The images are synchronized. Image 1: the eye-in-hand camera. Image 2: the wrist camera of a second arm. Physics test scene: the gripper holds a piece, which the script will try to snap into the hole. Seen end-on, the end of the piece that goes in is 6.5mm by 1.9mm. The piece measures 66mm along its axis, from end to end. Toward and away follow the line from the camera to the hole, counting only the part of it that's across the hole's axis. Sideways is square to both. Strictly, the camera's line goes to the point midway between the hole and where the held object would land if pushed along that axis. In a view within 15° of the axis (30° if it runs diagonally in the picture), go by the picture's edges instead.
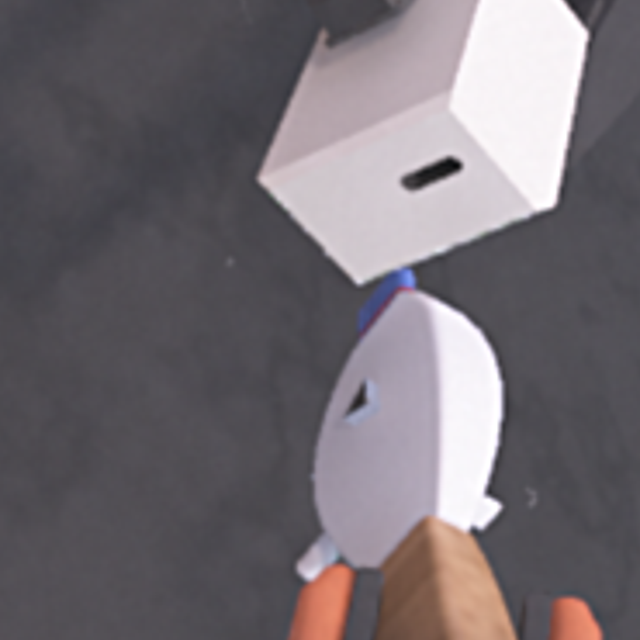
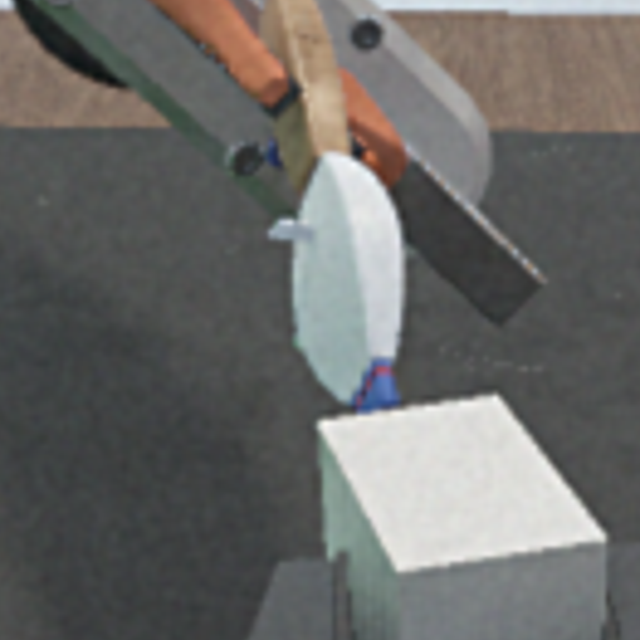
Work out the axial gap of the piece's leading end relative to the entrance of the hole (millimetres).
15 mm

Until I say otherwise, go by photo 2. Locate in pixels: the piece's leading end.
[380, 424]

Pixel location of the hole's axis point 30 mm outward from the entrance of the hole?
[343, 350]

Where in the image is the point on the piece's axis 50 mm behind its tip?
[302, 87]

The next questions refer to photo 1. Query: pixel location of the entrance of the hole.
[431, 174]

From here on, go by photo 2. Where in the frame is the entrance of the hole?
[422, 478]

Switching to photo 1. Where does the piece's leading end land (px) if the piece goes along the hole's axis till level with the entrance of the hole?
[420, 180]

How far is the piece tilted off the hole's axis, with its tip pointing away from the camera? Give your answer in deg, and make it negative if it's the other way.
+20.8

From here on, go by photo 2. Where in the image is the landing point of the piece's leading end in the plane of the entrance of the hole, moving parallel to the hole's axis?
[422, 493]

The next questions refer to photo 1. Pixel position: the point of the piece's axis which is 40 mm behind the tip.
[431, 612]

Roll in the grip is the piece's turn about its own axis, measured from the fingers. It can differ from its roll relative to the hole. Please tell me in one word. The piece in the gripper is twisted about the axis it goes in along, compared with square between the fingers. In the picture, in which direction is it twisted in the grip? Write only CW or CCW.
CW

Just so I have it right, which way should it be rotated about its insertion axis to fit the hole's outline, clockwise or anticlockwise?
Clockwise

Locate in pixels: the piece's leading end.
[384, 296]

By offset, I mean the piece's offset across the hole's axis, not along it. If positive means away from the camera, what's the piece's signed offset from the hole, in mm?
+1 mm

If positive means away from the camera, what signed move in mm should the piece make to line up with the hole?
-1 mm

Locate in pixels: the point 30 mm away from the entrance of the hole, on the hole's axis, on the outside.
[353, 432]
